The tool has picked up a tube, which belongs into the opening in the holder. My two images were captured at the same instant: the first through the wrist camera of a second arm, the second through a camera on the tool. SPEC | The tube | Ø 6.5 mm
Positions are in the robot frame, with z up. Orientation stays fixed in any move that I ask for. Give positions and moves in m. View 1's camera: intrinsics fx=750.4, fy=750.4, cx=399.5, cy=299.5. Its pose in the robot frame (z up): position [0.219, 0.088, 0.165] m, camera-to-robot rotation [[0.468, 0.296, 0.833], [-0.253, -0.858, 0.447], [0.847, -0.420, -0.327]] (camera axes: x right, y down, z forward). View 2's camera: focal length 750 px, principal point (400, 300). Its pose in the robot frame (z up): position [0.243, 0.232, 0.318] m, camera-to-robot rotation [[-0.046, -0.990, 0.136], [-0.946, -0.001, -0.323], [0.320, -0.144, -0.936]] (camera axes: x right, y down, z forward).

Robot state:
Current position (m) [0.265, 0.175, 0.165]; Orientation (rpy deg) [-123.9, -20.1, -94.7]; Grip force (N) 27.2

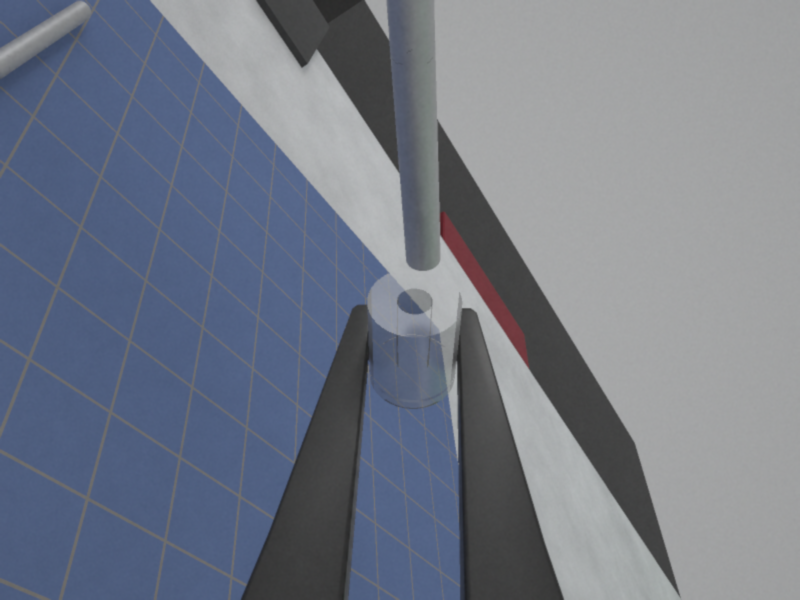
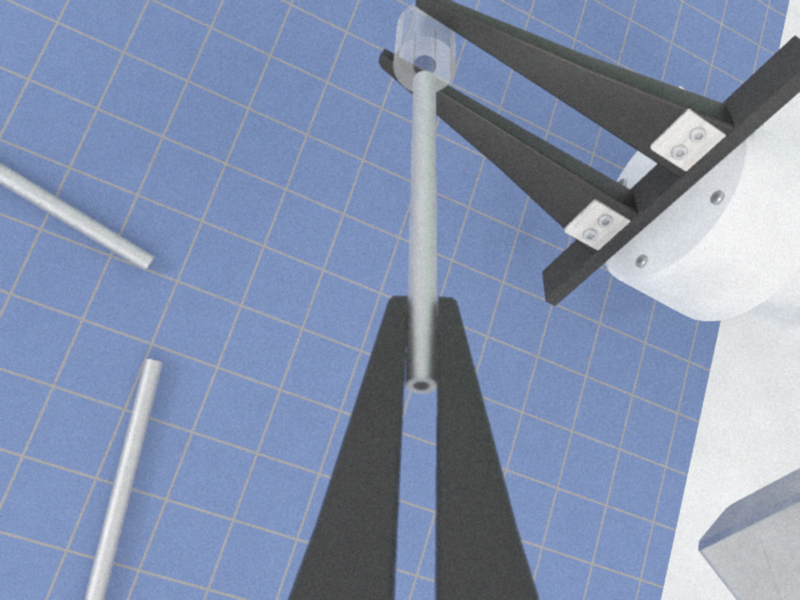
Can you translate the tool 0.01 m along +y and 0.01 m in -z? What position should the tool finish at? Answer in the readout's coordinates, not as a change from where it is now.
[0.265, 0.185, 0.155]

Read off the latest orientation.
[-123.9, -20.1, -94.7]

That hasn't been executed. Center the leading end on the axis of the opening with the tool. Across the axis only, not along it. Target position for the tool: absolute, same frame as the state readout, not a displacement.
[0.264, 0.175, 0.164]
